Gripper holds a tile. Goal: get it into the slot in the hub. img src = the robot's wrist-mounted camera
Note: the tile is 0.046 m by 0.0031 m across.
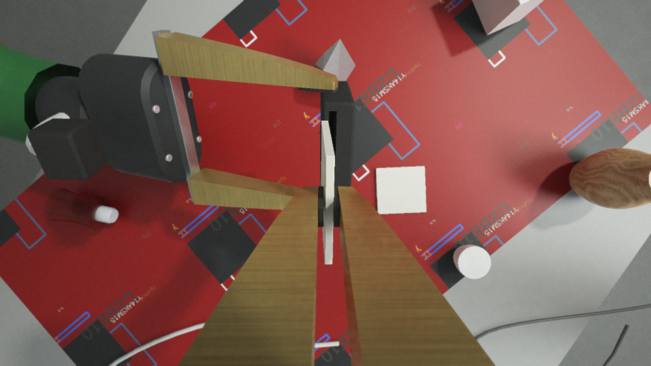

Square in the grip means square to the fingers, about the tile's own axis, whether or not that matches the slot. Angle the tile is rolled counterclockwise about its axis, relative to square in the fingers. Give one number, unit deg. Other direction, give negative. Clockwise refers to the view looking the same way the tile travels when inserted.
-0.1
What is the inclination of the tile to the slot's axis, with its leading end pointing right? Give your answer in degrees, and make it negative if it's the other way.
-1.3
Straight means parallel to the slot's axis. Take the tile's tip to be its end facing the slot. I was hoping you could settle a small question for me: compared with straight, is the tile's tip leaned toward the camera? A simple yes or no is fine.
No
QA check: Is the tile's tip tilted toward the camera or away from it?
The tip is tilted 6.2° away from the camera.
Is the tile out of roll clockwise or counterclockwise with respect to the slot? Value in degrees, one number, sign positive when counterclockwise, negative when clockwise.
-0.1
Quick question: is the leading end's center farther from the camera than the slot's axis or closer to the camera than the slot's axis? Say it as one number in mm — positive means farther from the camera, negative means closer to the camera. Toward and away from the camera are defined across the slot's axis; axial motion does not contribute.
-1.4
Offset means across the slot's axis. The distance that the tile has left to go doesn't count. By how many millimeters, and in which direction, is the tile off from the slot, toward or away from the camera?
1.4 mm toward the camera
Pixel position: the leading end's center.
(324, 165)
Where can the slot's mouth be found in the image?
(332, 152)
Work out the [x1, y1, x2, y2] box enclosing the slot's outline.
[327, 111, 336, 189]
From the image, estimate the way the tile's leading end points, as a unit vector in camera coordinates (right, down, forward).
[-0.05, -0.43, 0.90]
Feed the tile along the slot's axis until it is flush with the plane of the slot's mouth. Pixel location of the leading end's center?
(323, 151)
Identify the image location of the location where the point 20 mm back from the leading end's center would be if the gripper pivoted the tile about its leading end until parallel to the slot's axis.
(325, 186)
